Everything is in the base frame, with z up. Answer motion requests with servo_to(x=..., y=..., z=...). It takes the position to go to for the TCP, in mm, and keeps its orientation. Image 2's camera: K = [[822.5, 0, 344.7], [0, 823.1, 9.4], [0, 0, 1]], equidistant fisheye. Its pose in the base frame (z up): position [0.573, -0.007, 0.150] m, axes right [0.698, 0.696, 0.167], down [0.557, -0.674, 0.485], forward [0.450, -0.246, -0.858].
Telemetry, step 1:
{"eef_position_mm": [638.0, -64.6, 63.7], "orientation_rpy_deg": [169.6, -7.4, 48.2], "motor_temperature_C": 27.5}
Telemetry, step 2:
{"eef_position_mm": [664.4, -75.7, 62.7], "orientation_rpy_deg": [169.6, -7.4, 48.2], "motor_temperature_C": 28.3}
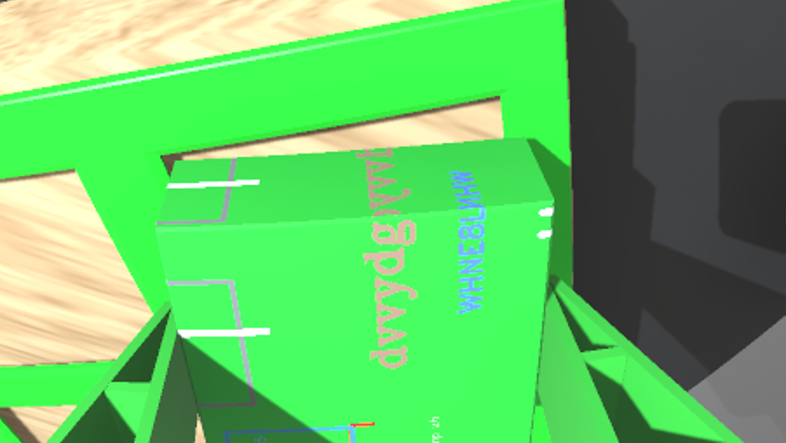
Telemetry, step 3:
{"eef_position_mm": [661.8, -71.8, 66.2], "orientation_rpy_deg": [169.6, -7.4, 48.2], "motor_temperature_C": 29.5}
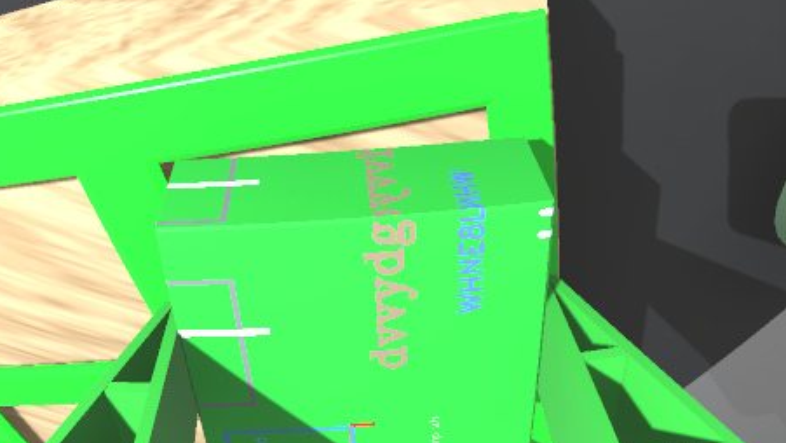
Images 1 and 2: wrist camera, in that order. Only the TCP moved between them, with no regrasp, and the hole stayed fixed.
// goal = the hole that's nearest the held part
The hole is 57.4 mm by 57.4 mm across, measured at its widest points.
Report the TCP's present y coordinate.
-71.8
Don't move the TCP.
servo_to(x=661.8, y=-71.8, z=66.2)
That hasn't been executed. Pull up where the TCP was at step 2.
[664.4, -75.7, 62.7]
